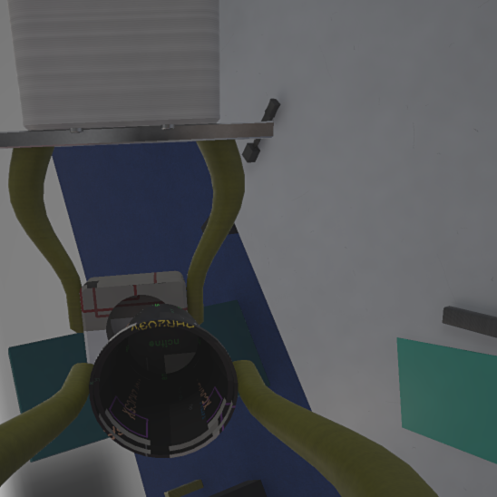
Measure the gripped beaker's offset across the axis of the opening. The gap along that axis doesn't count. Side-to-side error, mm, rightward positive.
9 mm
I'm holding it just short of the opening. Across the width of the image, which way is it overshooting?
To the right.
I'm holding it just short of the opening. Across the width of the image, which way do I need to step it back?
To the left.
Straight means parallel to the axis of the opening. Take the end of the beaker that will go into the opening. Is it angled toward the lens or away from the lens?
Toward the lens
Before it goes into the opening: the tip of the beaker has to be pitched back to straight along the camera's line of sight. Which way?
Away from the lens
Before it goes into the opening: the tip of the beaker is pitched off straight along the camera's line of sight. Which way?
Toward the lens
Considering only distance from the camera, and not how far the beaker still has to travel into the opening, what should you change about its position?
Move it farther from the camera
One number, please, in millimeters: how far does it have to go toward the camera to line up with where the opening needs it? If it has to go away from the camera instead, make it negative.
-3 mm
